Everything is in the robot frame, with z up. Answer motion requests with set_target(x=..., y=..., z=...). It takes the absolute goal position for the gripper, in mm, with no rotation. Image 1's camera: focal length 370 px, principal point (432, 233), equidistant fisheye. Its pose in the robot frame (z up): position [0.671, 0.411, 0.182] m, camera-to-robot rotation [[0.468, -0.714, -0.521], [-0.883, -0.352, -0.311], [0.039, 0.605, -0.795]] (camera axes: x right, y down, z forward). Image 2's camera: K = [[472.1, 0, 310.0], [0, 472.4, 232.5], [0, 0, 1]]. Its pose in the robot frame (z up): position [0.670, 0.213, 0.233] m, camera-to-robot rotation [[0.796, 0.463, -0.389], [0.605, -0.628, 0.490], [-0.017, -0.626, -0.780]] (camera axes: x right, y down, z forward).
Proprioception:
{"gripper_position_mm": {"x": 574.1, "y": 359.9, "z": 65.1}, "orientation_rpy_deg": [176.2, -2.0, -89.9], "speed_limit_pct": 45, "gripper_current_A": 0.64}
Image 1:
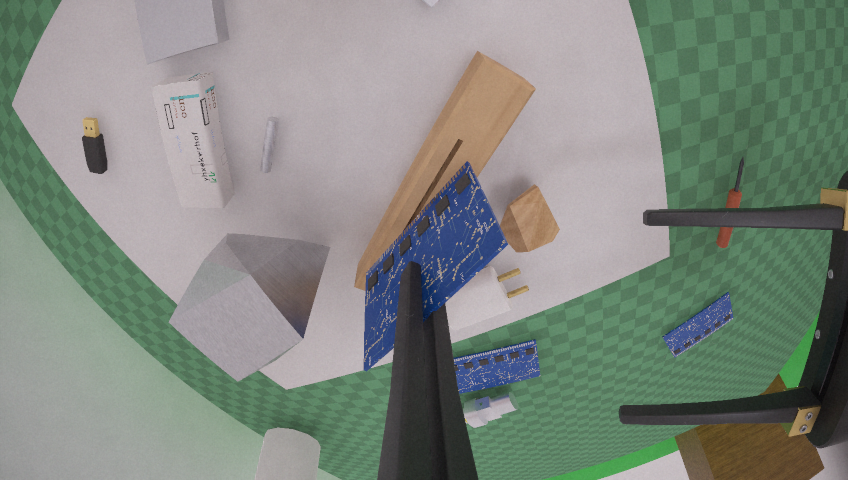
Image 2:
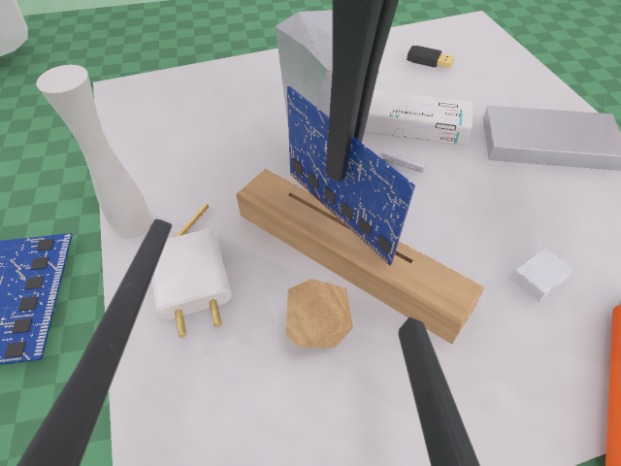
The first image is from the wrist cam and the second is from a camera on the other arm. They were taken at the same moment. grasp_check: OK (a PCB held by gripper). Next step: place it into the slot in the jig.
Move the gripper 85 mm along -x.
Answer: set_target(x=489.1, y=359.9, z=65.1)
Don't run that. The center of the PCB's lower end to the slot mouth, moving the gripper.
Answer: set_target(x=580.7, y=359.8, z=61.7)
